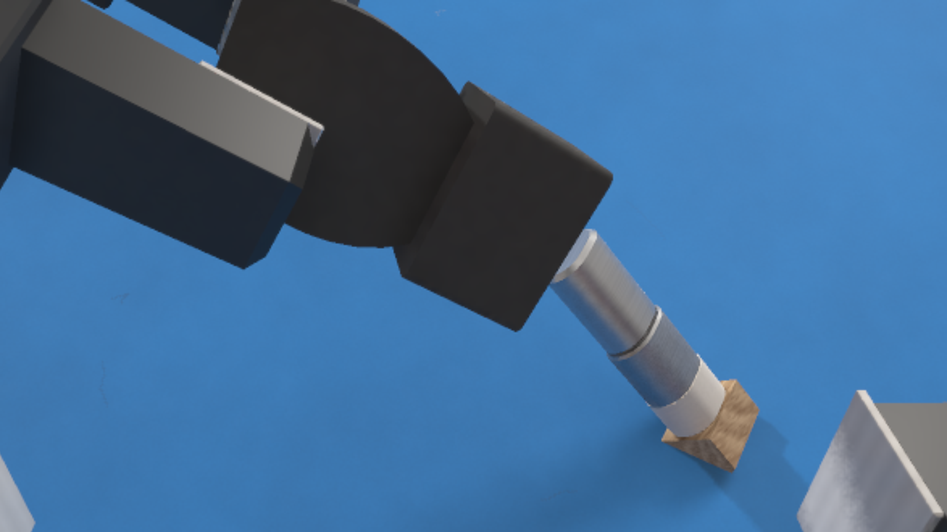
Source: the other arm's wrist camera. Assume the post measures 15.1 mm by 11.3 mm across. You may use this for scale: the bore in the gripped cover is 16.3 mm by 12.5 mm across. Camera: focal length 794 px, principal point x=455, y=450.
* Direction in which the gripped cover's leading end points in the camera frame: [0.86, 0.34, 0.38]

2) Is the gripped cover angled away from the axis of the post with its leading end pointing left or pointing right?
Right

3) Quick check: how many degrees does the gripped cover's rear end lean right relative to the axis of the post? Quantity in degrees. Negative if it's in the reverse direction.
-19
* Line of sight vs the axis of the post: 66°

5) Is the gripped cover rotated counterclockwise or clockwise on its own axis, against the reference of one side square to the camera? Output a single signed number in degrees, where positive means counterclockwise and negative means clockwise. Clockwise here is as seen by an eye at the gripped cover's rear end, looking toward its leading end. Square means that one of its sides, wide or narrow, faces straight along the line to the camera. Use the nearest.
-8
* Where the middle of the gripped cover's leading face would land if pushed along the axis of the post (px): x=624, y=330
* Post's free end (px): x=567, y=252

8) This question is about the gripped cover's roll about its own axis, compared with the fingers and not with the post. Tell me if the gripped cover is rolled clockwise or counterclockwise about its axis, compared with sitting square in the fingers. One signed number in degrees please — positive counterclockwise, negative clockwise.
+30
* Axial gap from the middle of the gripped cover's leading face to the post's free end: 21.6 mm

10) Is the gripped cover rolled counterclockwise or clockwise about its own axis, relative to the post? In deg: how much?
Clockwise, 41°
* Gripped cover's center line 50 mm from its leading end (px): x=225, y=61

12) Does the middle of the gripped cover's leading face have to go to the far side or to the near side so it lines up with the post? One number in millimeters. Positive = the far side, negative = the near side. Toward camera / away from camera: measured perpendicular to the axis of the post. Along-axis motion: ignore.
+39.1

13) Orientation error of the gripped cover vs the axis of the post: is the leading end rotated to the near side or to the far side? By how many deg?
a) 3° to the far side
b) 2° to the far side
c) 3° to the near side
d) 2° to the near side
b

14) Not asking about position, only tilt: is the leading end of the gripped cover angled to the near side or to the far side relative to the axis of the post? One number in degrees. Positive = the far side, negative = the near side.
+2
